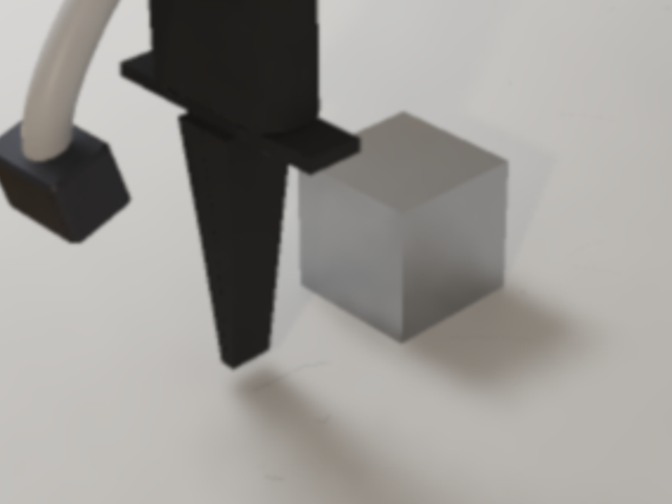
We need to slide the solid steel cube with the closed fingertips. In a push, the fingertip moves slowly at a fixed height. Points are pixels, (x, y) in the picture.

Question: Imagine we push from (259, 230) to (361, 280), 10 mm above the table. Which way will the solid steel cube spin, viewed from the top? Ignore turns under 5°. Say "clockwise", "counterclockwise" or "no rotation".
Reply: counterclockwise
